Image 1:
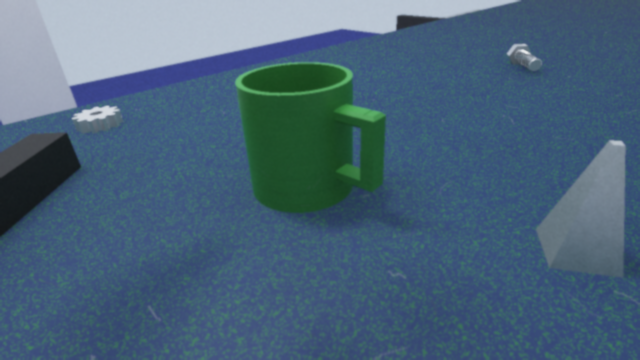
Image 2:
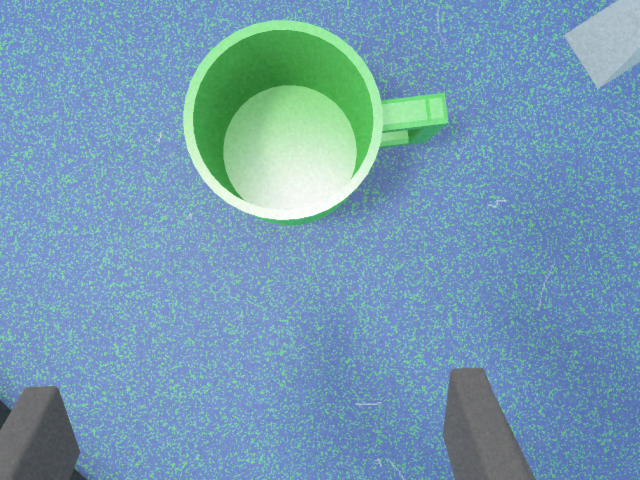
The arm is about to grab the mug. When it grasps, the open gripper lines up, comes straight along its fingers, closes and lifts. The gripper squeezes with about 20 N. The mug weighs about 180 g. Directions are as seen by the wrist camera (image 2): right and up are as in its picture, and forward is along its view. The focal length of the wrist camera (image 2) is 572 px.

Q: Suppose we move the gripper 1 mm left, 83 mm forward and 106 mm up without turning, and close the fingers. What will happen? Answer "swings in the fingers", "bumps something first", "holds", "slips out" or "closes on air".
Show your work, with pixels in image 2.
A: Open fingertips: [174, 31] and [389, 24]
Their height above the table: 95 mm
Way in: clear.
Between the pads: nothing. They close 14 mm short of it.
Answer: closes on air
